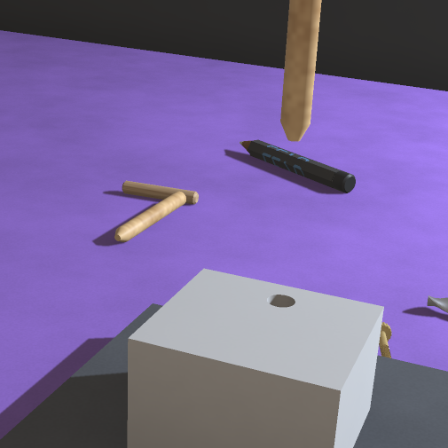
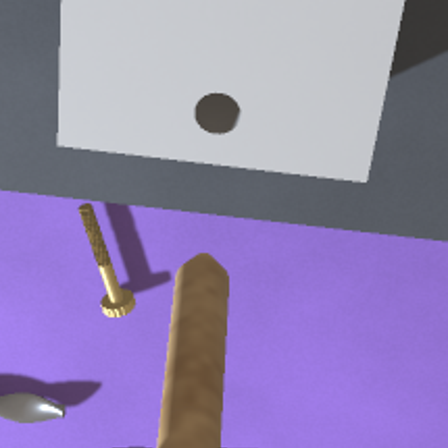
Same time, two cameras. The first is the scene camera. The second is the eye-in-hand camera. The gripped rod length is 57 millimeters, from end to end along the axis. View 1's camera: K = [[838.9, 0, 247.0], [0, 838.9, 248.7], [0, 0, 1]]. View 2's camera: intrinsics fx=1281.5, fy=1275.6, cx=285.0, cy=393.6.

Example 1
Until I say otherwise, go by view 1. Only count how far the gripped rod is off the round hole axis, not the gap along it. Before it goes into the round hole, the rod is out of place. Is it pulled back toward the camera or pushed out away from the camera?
Pulled back
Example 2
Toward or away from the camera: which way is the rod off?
Toward the camera
